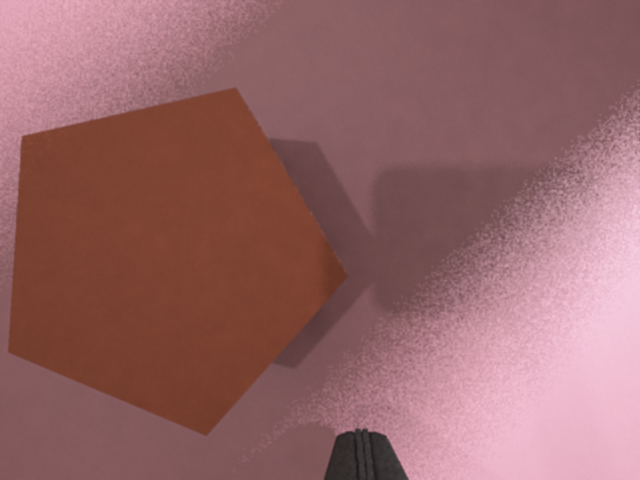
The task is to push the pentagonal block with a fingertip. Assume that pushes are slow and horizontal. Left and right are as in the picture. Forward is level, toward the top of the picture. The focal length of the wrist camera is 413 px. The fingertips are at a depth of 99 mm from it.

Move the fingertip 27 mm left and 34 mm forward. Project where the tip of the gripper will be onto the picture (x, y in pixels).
(247, 305)

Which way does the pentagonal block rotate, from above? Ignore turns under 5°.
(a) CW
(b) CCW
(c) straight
c

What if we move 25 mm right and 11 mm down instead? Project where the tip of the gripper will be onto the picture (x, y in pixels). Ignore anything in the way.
(450, 423)

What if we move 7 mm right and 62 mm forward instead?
(392, 184)

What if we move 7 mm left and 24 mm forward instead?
(329, 344)

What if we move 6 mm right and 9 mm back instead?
(384, 479)
